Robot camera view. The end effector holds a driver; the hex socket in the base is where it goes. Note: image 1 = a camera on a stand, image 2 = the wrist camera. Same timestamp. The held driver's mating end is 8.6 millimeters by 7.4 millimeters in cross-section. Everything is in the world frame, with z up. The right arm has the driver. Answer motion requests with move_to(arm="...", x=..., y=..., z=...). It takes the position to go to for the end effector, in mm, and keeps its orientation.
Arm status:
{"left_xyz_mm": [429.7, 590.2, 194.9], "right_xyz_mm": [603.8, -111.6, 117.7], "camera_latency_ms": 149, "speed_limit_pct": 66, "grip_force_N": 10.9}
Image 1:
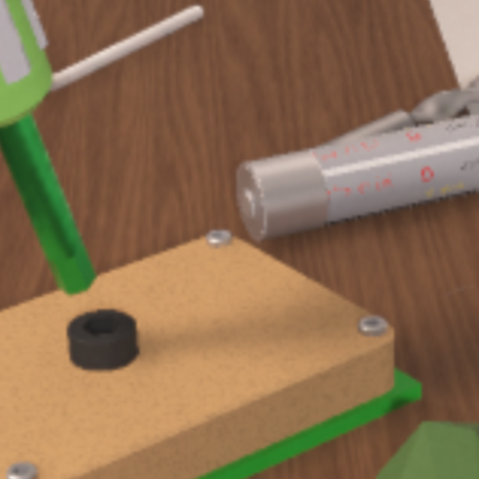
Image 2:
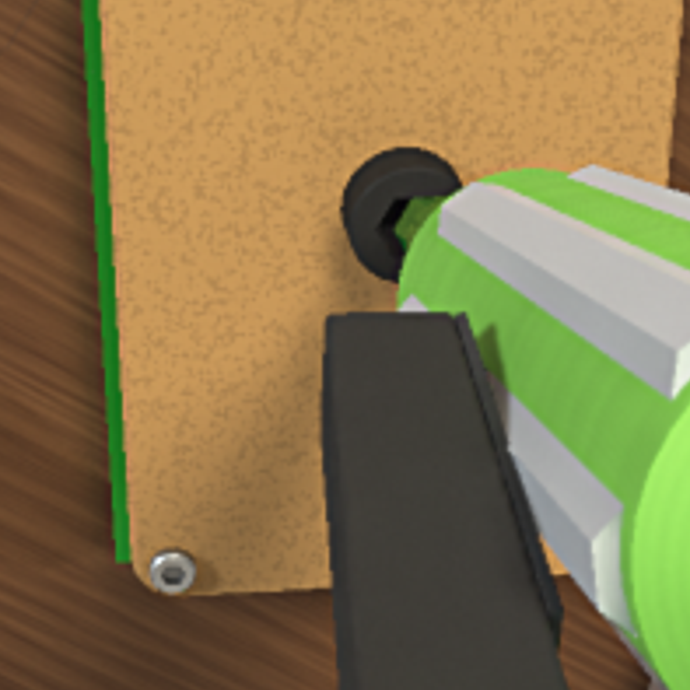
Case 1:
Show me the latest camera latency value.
149 ms
